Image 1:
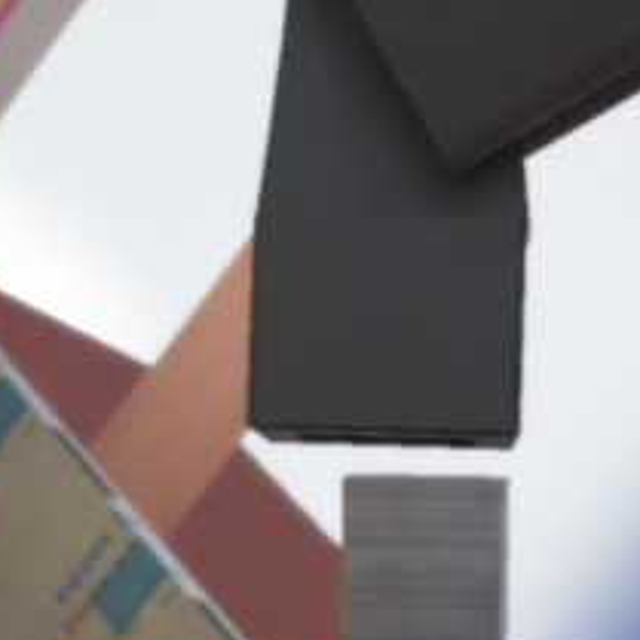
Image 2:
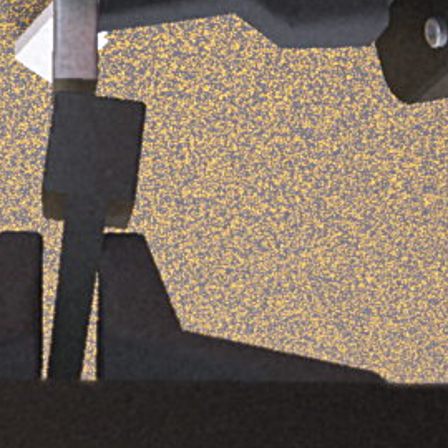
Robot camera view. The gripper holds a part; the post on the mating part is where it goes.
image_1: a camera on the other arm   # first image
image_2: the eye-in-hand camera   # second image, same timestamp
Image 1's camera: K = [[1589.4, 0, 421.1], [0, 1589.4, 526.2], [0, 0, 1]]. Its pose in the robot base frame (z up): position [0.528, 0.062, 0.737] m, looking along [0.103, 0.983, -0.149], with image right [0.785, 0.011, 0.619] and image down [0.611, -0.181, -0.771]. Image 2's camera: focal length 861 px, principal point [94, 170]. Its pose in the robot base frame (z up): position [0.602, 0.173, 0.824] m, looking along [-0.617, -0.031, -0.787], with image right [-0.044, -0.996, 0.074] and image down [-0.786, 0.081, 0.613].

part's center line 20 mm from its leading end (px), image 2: [80, 256]
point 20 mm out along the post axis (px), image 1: [432, 182]
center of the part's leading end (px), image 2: [99, 116]
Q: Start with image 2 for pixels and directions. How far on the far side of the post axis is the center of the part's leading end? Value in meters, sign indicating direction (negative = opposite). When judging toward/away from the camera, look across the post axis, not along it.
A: 0.0027
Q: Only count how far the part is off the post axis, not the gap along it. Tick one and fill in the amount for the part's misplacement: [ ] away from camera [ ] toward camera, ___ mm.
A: Away from camera, 2.7 mm
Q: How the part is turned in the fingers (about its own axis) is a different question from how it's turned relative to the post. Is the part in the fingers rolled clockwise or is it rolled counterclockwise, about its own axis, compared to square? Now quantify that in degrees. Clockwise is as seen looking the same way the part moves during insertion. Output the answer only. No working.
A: 0°
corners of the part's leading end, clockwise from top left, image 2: [55, 88], [147, 101], [137, 141], [56, 130]
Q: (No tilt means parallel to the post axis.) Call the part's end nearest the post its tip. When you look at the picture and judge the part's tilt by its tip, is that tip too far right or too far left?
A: The tip is too far right.
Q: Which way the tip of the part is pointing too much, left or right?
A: It points too much to the right.
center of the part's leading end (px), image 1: [386, 440]
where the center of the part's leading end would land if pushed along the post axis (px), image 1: [386, 478]
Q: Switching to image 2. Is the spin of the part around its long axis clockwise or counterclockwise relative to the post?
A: counterclockwise
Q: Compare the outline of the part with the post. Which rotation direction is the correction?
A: Clockwise
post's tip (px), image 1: [427, 476]
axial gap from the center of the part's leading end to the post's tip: 0.0026 m
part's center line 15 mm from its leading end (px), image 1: [394, 217]
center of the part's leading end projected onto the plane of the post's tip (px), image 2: [99, 99]
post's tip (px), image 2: [73, 92]
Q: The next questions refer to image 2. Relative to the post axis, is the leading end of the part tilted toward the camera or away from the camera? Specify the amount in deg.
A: away, 1°
